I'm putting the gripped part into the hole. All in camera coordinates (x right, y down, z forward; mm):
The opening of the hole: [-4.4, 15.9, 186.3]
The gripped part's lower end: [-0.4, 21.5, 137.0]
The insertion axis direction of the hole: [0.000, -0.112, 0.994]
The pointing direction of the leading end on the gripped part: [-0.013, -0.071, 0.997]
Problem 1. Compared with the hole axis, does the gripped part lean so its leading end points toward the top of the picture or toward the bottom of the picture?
Down

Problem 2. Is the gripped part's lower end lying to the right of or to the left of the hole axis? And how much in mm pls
4.0 mm right

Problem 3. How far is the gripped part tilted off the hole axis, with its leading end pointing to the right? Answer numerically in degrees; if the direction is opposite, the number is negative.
-1
